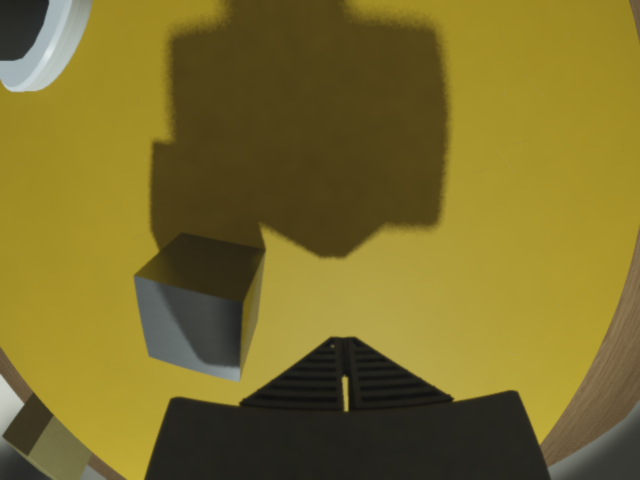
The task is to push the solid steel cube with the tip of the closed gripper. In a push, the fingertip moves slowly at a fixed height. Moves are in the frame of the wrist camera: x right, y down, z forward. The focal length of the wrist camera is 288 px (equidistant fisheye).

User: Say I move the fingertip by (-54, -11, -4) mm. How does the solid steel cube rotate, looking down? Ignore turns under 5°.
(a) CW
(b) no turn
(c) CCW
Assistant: b

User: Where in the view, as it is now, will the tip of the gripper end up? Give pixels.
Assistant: (223, 317)

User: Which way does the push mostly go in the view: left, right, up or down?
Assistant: left

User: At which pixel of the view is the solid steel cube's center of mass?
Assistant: (205, 303)
